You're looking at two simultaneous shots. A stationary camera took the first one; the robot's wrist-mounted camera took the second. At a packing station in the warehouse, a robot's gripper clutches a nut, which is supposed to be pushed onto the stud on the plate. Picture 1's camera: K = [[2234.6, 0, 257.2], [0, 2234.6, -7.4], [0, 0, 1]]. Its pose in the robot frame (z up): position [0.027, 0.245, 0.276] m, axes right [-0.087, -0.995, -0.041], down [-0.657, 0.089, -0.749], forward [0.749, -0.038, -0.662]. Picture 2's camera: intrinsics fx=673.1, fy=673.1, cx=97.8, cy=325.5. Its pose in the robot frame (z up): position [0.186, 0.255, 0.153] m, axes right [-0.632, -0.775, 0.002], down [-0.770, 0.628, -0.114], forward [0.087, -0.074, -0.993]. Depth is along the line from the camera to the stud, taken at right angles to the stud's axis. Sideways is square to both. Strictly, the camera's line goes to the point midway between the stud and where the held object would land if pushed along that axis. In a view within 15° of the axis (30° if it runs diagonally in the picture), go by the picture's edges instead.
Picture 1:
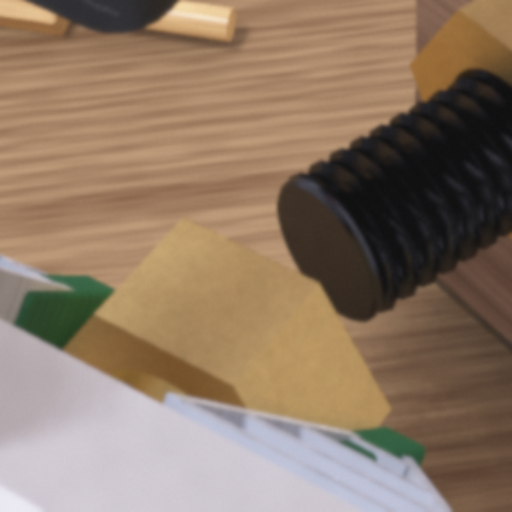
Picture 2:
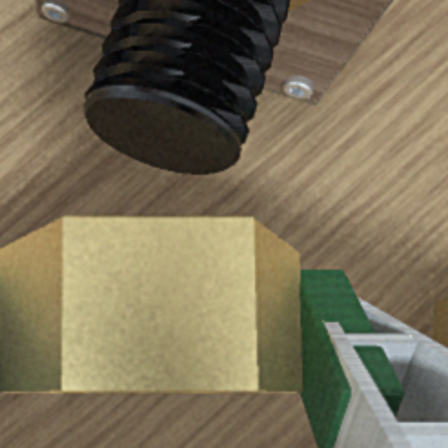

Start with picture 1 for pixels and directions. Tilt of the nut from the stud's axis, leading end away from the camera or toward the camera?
Away
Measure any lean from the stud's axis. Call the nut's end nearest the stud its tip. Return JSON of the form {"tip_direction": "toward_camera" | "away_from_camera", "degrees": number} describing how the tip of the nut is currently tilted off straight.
{"tip_direction": "away_from_camera", "degrees": 10.5}
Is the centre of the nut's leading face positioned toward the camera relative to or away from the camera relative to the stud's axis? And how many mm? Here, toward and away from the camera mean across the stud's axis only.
Away, 1.8 mm
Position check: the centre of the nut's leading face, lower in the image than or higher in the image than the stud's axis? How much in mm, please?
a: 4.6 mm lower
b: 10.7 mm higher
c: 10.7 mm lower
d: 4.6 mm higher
a
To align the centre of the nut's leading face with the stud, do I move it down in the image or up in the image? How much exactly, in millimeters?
Up, 4.6 mm
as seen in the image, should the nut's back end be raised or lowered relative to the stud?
it should be raised.
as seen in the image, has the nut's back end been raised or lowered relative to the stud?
it's been lowered.
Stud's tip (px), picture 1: (323, 253)
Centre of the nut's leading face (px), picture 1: (257, 339)
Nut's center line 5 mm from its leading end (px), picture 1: (233, 368)
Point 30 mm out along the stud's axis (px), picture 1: (115, 379)
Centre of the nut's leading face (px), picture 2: (146, 250)
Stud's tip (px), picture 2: (158, 139)
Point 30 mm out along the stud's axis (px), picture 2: (76, 383)
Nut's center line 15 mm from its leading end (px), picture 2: (147, 375)
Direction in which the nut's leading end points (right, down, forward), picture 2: [0.00, -0.99, 0.11]
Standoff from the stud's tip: 12.1 mm
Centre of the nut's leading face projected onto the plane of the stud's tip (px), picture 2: (177, 159)
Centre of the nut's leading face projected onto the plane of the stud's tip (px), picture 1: (338, 289)
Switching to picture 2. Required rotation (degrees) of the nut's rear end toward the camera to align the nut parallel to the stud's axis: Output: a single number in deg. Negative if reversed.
0.1
